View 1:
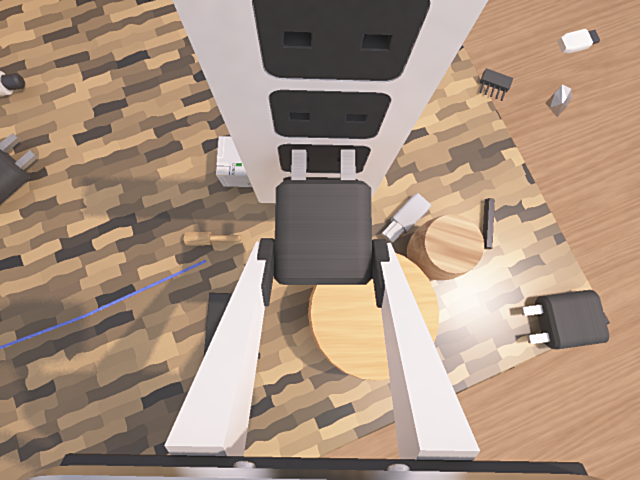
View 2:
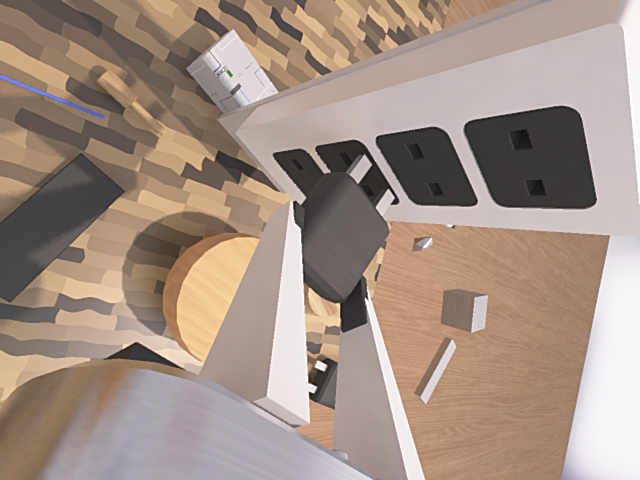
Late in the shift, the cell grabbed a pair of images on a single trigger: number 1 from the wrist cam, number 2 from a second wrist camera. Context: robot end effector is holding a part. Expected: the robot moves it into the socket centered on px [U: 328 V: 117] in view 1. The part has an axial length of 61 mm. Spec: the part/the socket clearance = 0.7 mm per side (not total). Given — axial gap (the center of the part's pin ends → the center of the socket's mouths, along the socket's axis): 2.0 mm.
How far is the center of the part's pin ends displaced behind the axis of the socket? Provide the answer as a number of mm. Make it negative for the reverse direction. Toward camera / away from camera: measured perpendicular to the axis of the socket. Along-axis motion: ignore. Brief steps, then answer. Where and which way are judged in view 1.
View 1: tip at (323, 150), socket at (328, 117)
View 2: tip at (377, 176), socket at (425, 171)
Let g be the gap along the axis, d the offset away from view 1's camera, and s the offset to the right in view 1
s ≈ -1.8 mm
In view 1 it looks 14.0 mm out along the axis: 0.87 g + 0.49 d = 14.0
In view 2 it looks -18.1 mm across the axis (right is positive): -0.67 d + 0.74 s = -18.1
Solving: g = 2.0 mm, d = 25.0 mm
Answer: 25.0
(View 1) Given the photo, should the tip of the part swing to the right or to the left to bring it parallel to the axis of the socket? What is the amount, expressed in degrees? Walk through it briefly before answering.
Tip at (323, 150)
50 mm back along its center line: (323, 260)
If it were straight, that would be at (322, 259)
The difference has a component of 0.4 px to the right
At about 2.31 px/mm, that's 0.4 / 2.31 = 0.2 mm
Its tail end leans asin(0.2 / 50) = 0° that way
Answer: 0 degrees
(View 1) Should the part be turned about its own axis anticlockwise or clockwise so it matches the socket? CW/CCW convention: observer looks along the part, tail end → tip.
clockwise
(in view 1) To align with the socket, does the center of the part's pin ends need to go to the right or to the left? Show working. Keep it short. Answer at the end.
Tip at (323, 150), socket at (328, 117)
Gap along the axis ≈ 2.0 mm
Pushed straight in, it lands at (323, 146)
Its miss has a component of 4.4 px to the left
Scale that way ≈ 2.38 px/mm
Offset = 4.4 / 2.38 = 1.8 mm
Answer: right
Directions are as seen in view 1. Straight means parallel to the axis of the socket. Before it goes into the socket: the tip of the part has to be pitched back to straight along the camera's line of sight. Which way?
Away from the lens
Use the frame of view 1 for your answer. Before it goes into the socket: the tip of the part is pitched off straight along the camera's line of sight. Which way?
Toward the lens
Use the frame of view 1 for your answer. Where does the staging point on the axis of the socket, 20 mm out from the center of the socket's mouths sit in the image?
(327, 166)
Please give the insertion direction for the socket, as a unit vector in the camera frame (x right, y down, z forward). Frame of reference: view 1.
[0.01, -0.98, 0.18]
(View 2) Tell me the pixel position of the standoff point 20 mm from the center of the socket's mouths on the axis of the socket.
(404, 206)
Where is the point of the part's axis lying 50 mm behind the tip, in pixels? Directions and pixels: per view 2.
(319, 259)
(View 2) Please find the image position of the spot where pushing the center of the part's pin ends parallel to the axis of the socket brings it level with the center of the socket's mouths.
(379, 173)
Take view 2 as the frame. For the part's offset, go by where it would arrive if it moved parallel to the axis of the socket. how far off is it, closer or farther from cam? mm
farther, 18.4 mm
